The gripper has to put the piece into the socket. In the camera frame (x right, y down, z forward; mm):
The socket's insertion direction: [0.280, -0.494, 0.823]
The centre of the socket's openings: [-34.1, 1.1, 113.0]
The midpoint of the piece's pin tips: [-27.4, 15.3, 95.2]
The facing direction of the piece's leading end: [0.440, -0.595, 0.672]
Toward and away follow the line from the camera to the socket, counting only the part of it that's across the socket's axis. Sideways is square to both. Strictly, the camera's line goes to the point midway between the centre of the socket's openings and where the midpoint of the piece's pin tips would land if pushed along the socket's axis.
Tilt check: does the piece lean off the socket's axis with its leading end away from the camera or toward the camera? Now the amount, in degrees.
13.9° toward
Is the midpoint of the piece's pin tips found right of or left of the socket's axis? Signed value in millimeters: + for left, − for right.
-11.6
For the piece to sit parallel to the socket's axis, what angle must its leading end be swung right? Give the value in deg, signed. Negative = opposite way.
-1.3
